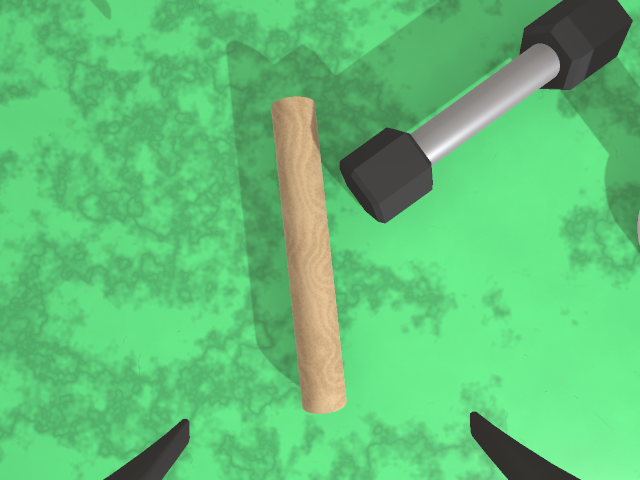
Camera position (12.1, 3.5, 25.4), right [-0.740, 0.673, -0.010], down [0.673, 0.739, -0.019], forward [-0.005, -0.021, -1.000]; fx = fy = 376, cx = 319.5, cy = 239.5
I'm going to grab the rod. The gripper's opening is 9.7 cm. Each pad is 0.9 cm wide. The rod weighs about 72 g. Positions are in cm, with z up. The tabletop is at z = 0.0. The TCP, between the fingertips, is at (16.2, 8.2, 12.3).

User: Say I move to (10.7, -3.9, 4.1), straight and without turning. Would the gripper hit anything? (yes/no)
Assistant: no
